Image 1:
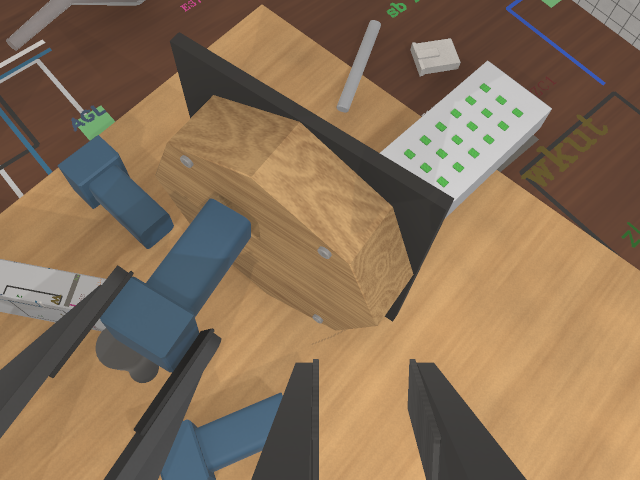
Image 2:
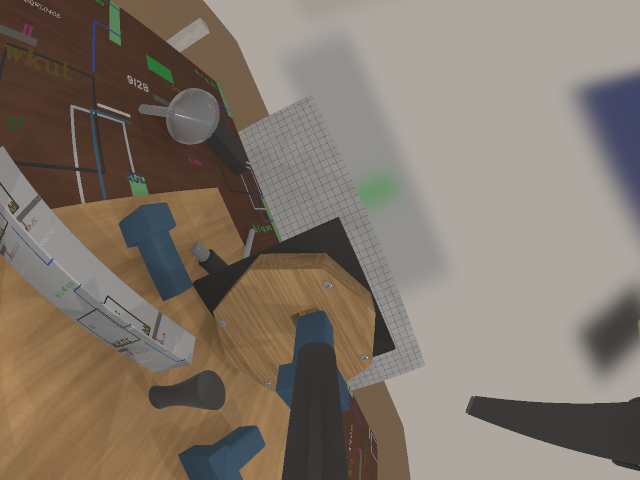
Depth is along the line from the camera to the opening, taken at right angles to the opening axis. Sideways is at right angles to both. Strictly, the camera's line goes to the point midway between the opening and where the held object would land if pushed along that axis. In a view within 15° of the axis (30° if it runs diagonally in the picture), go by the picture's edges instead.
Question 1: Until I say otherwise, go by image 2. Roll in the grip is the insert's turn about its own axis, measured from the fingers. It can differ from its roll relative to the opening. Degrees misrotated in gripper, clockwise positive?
-21°
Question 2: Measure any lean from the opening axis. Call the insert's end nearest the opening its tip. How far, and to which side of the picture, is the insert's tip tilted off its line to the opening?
4° to the left
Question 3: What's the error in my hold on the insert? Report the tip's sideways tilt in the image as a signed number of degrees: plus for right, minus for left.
-4°
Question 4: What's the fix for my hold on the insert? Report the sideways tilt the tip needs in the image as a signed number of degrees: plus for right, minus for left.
4°
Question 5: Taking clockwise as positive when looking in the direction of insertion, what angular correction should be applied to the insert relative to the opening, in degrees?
-4°
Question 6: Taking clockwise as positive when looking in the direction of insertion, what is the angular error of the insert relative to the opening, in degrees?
4°
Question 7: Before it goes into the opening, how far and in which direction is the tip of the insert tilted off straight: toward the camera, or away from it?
4° toward the camera
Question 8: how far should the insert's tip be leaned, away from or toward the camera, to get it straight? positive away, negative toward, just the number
+4°
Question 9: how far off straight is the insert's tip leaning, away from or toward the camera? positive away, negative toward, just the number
-4°
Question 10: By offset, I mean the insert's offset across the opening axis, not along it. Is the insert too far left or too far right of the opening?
right
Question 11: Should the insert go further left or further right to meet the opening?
left
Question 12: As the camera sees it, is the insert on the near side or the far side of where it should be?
the near side
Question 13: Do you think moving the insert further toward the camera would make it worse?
Yes
